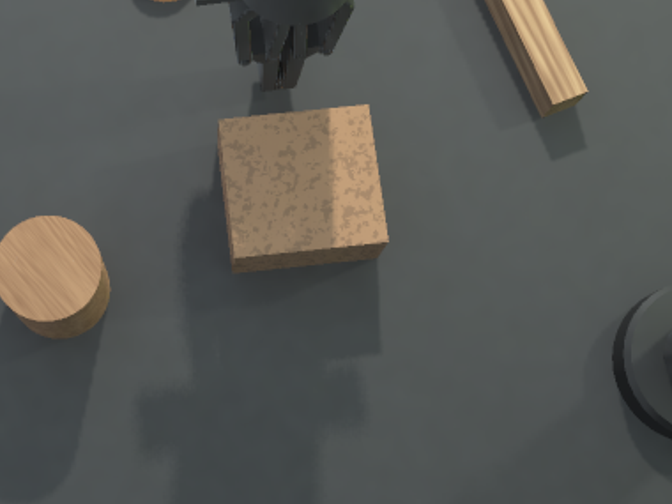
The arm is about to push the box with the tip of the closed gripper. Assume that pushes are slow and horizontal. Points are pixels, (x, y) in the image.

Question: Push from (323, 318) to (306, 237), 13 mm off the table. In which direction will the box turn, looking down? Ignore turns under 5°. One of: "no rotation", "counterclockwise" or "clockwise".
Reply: no rotation
